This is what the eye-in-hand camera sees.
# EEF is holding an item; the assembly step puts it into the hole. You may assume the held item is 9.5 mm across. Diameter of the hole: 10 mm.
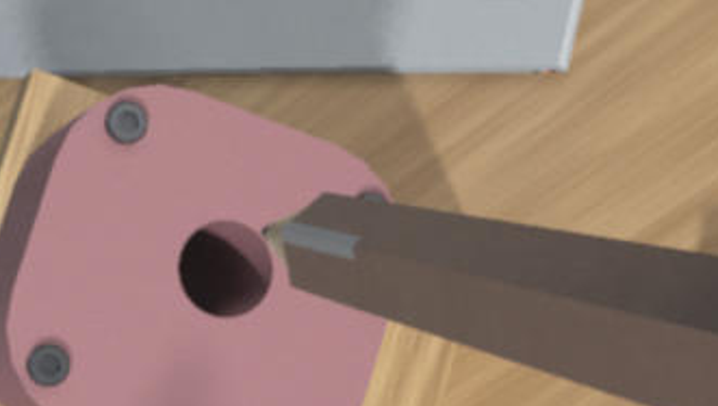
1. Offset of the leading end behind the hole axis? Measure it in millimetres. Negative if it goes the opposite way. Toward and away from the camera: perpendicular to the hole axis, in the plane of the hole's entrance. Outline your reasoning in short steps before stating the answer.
Leading end at [265, 231], hole at [225, 269]
Gap along the axis ≈ 19.0 mm
Pushed straight in, it lands at [214, 245]
Its miss has a component of 5.9 px toward the viewer
Scale that way ≈ 9.54 px/mm
Offset = 5.9 / 9.54 = 0.6 mm
=> -0.6
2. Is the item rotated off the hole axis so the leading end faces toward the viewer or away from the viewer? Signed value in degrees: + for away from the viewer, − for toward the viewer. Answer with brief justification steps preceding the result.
Leading end at [265, 231]
50 mm back along its center line: [459, 280]
If it were straight, that would be at [467, 179]
The difference has a component of 27.3 px toward the viewer
At about 13.63 px/mm, that's 27.3 / 13.63 = 2.0 mm
Its rear end leans asin(2.0 / 50) = 2° that way, so its leading end points away from the viewer
=> 2
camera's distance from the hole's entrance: 20.2 cm
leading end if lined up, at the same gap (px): [278, 258]
